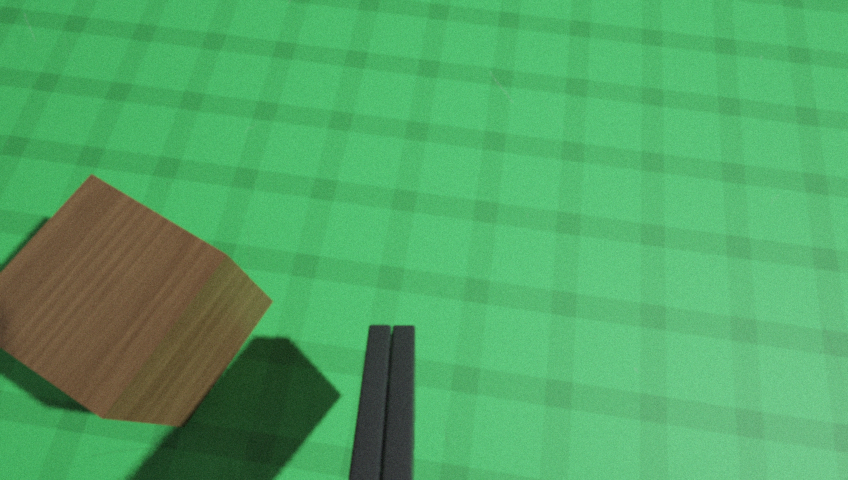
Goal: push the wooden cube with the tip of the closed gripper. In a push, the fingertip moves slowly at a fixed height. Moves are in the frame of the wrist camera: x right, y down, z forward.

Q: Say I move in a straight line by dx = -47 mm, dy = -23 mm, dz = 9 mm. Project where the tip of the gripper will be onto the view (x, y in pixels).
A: [183, 251]

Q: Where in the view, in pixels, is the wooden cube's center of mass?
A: [141, 308]

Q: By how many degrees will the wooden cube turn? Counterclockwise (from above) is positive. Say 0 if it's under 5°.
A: 24

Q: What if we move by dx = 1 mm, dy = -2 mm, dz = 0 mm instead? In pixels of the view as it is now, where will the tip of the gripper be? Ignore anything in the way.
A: [398, 351]

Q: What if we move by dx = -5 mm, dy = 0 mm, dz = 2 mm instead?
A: [367, 361]

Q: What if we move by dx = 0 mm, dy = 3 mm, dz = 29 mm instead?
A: [399, 348]
